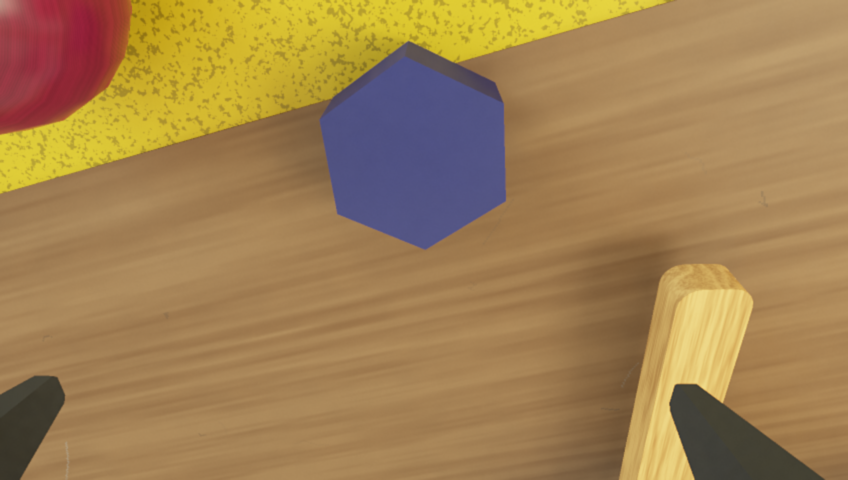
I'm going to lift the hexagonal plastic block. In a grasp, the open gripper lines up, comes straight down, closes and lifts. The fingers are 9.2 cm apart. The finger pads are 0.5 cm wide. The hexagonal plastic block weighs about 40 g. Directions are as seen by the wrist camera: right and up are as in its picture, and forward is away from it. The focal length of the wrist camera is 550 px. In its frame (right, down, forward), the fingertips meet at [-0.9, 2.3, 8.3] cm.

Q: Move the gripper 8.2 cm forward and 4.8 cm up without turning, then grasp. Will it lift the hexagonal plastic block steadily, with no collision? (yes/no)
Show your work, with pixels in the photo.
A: Open fingertips: [243, 152] and [549, 154]
Their height above the table: 0.5 cm
Way in: clear.
The fingers overlap it by 1.7 cm from their tips.
Width at the pads: 4.7 cm
Once gripped, the pads press on it head-on.
Weight: about 40 g
Center of mass: [417, 147], 0.4 cm horizontally from the middle of where it's gripped
The pads can hold that.
Answer: yes
